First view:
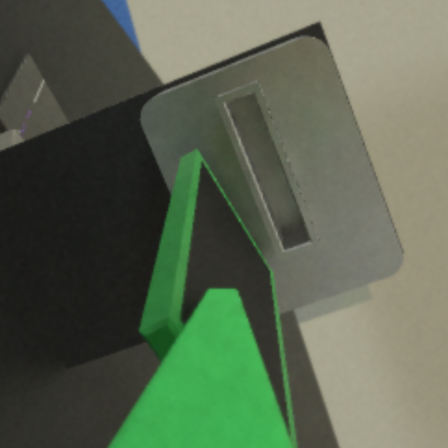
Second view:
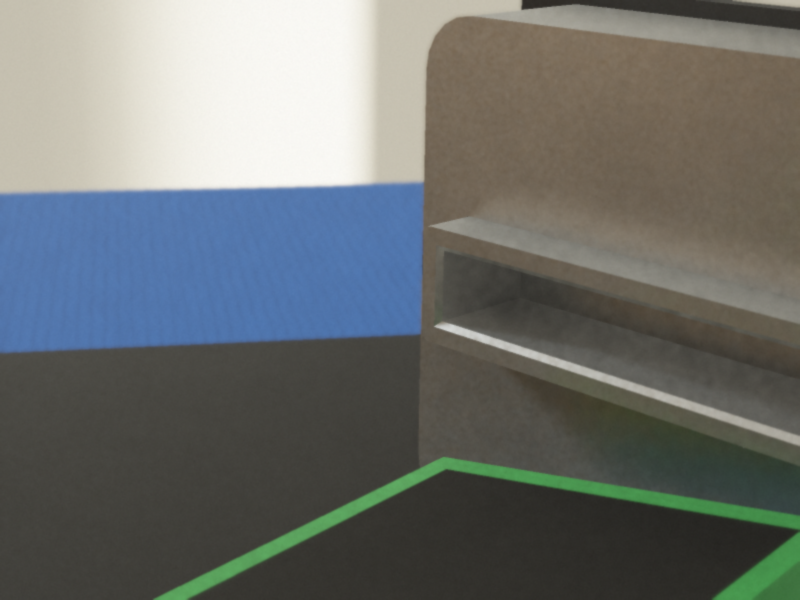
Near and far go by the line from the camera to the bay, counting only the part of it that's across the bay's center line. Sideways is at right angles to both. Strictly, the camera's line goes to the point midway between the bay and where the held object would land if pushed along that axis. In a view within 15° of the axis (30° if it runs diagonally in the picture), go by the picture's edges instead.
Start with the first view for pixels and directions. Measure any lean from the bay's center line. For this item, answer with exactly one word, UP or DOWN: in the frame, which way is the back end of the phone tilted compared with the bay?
DOWN
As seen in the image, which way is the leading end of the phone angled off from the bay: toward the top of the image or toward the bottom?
top
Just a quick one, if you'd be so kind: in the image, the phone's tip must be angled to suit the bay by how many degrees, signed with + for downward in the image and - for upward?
+6°
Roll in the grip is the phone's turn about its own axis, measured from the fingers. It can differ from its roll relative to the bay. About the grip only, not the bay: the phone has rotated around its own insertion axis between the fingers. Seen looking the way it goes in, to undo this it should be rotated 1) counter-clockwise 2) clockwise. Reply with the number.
2
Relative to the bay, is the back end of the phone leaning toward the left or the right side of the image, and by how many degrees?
Toward the right side, 2 degrees
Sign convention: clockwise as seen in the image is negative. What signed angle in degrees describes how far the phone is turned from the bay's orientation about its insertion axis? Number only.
8
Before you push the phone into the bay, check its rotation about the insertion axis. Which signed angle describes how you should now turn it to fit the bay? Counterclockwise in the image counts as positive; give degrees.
-8°
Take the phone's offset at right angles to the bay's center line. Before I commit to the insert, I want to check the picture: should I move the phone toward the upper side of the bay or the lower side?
Move it toward the upper side in the picture.
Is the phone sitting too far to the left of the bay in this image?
Yes
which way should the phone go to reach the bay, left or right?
right
